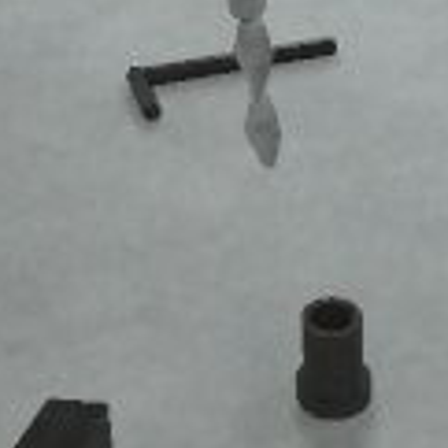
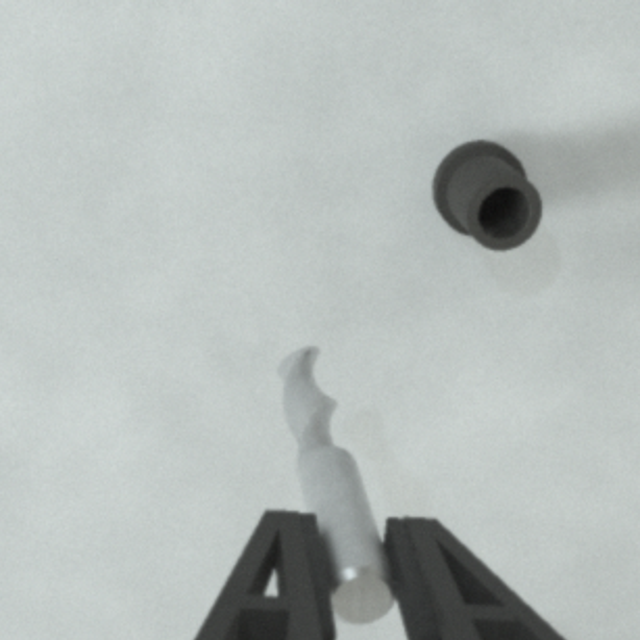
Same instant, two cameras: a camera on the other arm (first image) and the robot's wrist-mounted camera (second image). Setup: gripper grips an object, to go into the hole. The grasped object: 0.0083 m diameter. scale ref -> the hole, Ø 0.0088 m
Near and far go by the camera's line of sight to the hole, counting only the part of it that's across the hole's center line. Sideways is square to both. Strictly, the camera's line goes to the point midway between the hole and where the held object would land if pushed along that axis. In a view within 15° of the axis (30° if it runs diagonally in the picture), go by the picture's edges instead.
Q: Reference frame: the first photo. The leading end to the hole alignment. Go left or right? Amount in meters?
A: right, 0.0130 m

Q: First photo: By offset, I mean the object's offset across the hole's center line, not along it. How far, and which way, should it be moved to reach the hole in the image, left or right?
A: 13.0 mm right
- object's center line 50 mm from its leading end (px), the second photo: x=338, y=513
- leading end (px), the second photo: x=298, y=361
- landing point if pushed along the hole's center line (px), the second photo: x=292, y=332

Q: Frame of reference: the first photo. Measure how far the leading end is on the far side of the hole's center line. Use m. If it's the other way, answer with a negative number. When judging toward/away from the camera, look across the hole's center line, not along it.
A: 0.0397

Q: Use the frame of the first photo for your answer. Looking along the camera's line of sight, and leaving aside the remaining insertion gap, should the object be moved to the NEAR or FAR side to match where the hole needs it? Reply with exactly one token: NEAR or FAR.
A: NEAR
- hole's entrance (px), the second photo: x=504, y=213
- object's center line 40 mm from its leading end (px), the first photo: x=247, y=5
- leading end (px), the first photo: x=266, y=159
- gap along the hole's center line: 0.0149 m

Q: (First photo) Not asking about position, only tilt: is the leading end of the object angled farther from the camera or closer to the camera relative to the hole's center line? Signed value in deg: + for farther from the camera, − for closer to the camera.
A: 2

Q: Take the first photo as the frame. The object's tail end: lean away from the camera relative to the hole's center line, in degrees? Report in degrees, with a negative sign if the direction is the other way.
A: -2

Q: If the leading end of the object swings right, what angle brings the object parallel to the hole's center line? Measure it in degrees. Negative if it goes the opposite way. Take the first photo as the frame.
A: -4

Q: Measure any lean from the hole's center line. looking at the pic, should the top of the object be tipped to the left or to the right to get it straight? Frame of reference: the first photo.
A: right
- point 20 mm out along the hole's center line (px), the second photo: x=533, y=241
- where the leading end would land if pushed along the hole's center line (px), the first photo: x=269, y=211
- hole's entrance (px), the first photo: x=331, y=316
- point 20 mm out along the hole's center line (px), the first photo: x=329, y=241

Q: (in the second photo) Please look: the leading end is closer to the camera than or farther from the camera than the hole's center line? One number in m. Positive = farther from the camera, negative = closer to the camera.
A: 0.0003
